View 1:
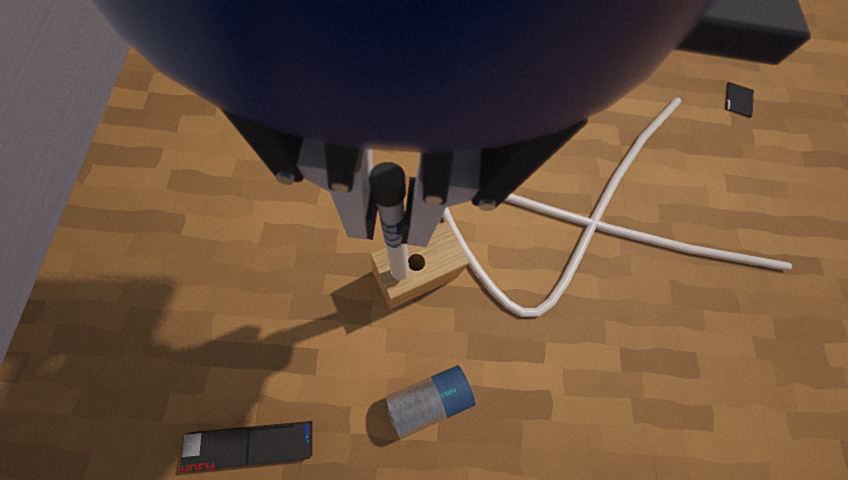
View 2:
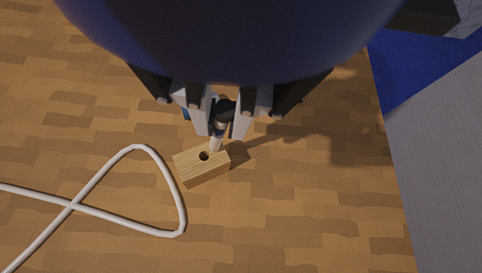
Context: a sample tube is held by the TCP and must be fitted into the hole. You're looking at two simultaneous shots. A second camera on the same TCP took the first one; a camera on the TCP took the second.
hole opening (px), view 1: (416, 262)
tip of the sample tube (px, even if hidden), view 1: (399, 271)
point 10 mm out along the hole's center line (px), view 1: (417, 258)
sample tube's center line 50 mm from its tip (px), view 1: (395, 236)
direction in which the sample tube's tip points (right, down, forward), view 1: [0.00, 0.41, 0.91]
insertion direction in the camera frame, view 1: [-0.08, 0.31, 0.95]
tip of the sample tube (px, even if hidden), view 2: (214, 147)
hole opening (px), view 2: (204, 155)
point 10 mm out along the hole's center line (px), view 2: (203, 152)
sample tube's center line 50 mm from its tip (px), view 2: (218, 132)
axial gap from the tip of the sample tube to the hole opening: 6.3 mm
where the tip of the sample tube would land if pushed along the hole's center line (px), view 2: (214, 149)
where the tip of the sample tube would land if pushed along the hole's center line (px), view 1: (399, 274)

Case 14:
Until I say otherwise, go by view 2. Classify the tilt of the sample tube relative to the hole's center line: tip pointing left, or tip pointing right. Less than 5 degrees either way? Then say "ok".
ok

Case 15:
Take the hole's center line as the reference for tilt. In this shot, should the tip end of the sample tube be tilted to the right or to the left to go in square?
It should be tilted to the right.

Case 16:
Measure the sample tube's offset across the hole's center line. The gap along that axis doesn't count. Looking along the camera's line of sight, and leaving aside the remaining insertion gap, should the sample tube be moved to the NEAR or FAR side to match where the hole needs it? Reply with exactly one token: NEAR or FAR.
NEAR

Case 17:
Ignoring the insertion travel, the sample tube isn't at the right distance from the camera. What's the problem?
It's too far from the camera.

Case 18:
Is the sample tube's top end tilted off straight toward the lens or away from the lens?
Toward the lens, 7 degrees.

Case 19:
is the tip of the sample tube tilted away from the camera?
yes

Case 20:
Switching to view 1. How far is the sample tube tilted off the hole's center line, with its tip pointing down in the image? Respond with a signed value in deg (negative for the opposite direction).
6
